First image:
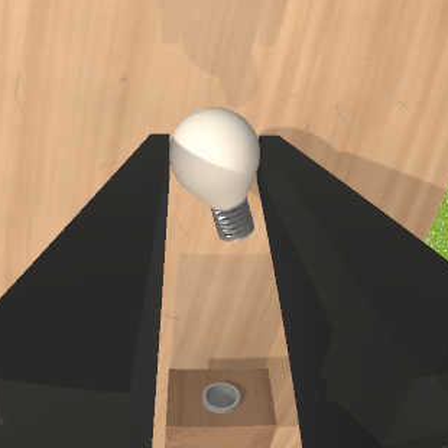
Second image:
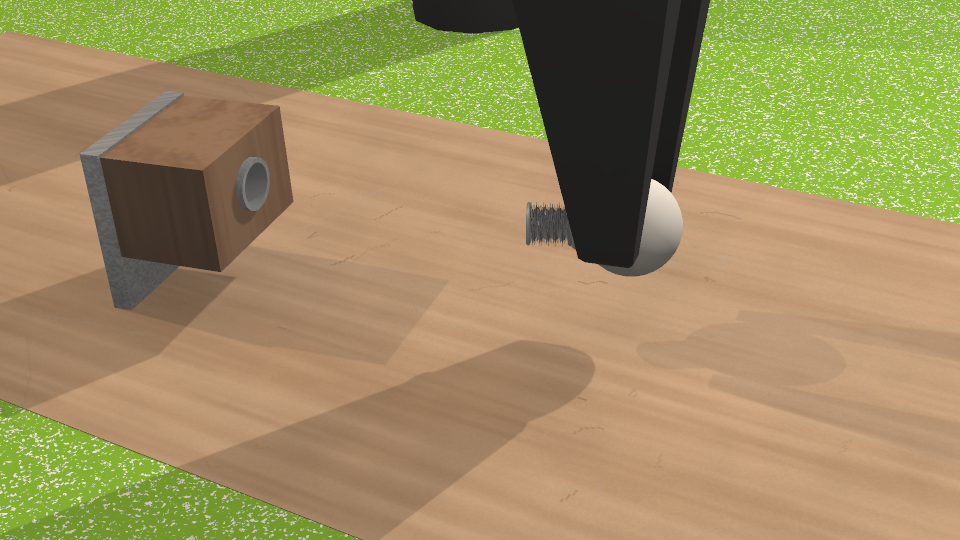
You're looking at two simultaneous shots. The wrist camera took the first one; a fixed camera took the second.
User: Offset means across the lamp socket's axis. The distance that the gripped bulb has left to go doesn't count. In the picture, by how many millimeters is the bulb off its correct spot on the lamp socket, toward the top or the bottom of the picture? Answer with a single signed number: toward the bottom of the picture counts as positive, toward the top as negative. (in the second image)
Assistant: +1.2 mm

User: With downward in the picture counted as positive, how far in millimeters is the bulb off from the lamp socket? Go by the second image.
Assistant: +1.2 mm

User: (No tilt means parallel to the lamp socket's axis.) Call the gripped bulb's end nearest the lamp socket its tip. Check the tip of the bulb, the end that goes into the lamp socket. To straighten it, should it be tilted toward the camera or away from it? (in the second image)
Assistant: Away from it

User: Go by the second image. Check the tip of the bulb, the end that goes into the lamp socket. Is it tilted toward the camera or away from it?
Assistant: Toward the camera

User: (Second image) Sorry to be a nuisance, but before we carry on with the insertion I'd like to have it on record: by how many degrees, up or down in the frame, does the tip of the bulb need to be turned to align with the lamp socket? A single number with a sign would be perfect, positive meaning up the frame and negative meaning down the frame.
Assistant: +6.3°

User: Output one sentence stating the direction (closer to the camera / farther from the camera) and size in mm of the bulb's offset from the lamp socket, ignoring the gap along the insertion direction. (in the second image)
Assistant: The bulb is 1.2 mm farther from the camera.

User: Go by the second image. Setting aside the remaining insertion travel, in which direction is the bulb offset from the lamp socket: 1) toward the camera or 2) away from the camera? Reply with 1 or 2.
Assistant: 2

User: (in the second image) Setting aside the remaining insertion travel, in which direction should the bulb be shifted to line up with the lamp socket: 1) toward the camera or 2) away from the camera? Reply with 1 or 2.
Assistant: 1
